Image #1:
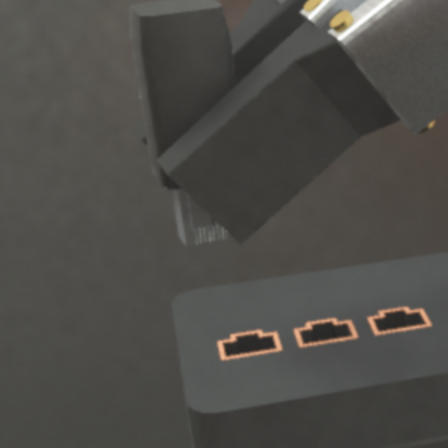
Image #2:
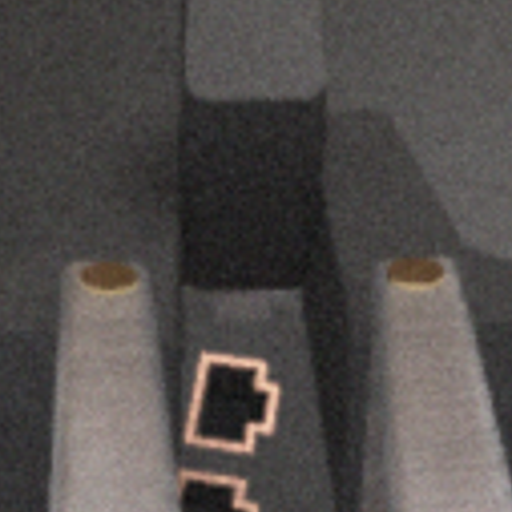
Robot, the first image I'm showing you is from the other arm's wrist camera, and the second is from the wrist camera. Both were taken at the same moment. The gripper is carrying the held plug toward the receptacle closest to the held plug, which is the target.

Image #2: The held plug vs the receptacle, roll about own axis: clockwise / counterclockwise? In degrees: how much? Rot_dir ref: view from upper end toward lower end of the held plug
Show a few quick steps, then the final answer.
Across its lower end, its midline runs from [203, 279] to [277, 278]
Matched to the receptacle, that would run from [204, 273] to [276, 283]
So it's rolled about 10° counterclockwise
Answer: Counterclockwise, 10°
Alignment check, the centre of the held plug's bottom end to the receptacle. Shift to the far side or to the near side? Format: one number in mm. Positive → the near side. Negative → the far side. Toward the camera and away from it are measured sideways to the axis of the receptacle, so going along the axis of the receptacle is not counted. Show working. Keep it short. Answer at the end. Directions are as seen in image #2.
Image #2: lower end at [240, 278], receptacle at [226, 402]
Image #1: lower end at [208, 237], receptacle at [249, 345]
Let g be the gap along the axis, d the offset away from image #2's camera, and s the offset to the right in image #2
s ≈ 0.9 mm
In image #2 it looks 15.5 mm out along the axis: 0.35 g + 0.94 d - 0.01 s = 15.5
In image #1 it looks 25.3 mm out along the axis: 0.87 g - 0.09 d + 0.48 s = 25.3
Solving: g = 29.2 mm, d = 5.6 mm
Answer: +5.6
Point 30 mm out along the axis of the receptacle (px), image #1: [234, 230]
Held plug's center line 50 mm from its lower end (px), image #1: [176, 12]
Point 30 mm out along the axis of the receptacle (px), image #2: [230, 317]
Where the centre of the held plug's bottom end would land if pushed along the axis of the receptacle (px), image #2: [234, 366]
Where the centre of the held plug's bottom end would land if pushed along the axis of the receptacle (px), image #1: [224, 349]
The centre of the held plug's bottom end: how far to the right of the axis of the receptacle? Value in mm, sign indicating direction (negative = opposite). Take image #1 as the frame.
-5.8
